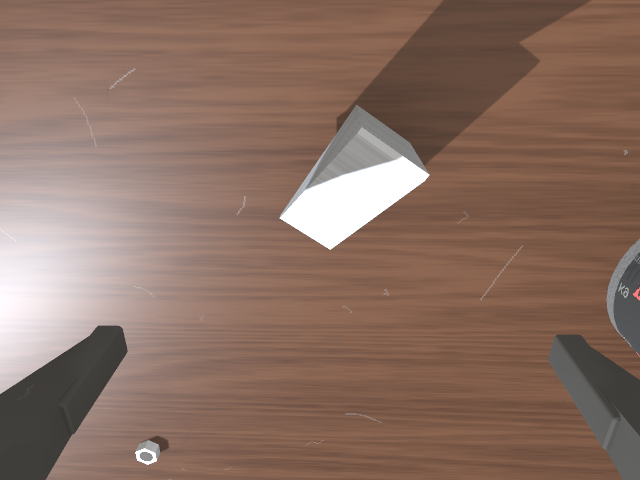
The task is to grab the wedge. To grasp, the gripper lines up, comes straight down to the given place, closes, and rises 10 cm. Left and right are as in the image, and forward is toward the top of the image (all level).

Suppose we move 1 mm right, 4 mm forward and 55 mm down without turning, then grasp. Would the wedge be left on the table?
Yes.
